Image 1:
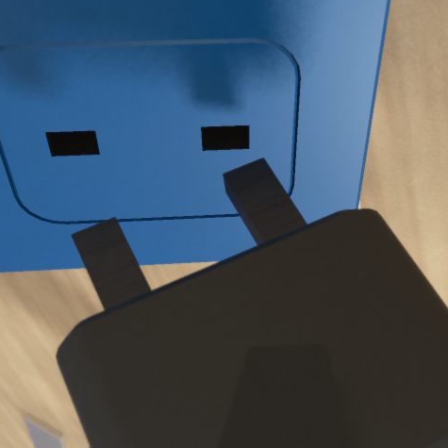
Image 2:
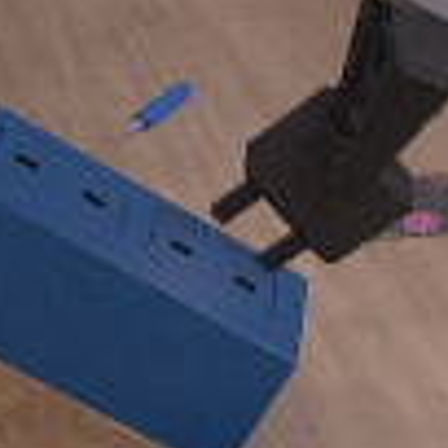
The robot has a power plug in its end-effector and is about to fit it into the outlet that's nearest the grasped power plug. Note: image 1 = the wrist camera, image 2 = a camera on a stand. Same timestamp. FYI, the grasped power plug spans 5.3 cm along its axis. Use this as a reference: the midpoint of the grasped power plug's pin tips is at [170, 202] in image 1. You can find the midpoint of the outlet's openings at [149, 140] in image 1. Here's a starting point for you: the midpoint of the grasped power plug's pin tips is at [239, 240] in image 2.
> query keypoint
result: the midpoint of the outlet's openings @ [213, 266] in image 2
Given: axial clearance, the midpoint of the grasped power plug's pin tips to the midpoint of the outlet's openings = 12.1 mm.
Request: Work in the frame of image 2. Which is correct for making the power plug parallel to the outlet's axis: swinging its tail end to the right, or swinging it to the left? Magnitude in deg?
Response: Left, 21°
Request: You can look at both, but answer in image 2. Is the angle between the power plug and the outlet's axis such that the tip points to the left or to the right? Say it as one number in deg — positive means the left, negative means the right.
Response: 21
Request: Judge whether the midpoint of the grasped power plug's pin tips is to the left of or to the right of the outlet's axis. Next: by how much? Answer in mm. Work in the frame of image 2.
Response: Right, 2.9 mm
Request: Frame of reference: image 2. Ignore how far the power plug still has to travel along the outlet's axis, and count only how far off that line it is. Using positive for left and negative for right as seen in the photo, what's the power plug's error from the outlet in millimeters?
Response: -2.9 mm
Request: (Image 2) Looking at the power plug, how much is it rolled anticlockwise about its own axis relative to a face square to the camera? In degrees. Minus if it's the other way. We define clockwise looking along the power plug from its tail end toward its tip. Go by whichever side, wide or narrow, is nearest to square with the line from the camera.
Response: 24
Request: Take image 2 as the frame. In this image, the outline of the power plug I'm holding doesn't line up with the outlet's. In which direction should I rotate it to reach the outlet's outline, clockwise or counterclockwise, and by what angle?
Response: Clockwise, 6°.
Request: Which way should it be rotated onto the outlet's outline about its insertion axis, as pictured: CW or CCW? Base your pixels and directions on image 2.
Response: CW
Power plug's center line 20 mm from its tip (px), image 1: [230, 310]
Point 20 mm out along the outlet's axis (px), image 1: [149, 246]
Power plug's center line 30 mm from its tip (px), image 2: [315, 187]
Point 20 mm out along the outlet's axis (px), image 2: [244, 215]
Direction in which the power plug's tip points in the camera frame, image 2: [-0.80, 0.46, 0.38]
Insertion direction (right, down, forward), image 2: [-0.54, 0.66, 0.53]
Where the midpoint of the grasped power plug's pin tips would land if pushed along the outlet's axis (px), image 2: [221, 270]
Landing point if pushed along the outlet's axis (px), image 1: [169, 141]
